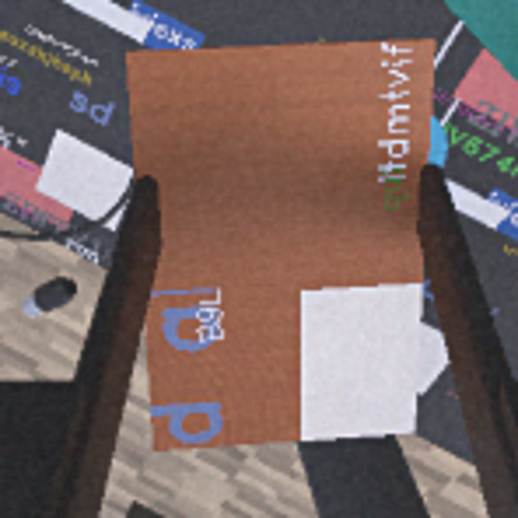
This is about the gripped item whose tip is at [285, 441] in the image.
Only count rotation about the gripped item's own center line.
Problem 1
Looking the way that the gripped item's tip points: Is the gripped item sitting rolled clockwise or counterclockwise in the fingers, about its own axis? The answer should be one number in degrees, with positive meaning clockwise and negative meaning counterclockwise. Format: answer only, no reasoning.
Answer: -6
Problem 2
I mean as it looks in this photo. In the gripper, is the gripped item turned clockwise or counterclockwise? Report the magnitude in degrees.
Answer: Counterclockwise, 6°
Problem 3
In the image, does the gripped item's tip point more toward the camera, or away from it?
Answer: Away
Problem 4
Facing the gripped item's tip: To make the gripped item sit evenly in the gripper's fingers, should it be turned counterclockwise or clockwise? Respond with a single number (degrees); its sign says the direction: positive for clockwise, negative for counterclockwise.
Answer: -6
